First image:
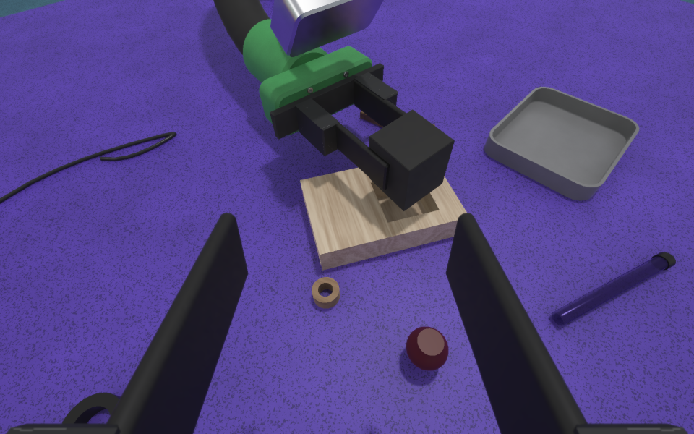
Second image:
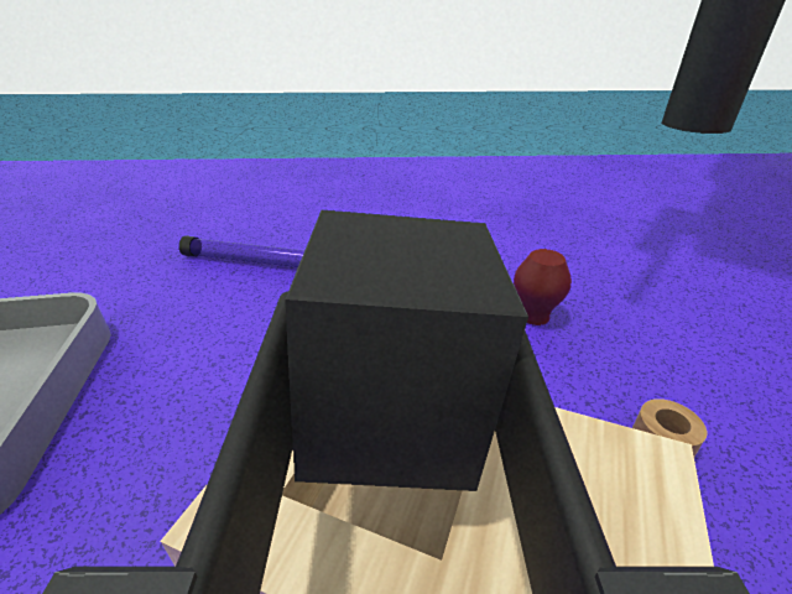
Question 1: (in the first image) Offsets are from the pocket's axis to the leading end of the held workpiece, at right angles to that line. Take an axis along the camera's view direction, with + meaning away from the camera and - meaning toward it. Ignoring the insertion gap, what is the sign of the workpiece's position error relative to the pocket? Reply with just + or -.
+
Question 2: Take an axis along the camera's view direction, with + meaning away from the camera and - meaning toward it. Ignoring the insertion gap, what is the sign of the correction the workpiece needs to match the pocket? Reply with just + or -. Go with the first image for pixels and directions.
-
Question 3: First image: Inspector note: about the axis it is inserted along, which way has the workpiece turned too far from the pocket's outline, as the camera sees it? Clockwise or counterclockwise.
counterclockwise
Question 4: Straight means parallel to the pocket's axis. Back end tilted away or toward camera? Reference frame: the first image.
toward
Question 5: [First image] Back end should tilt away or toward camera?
away
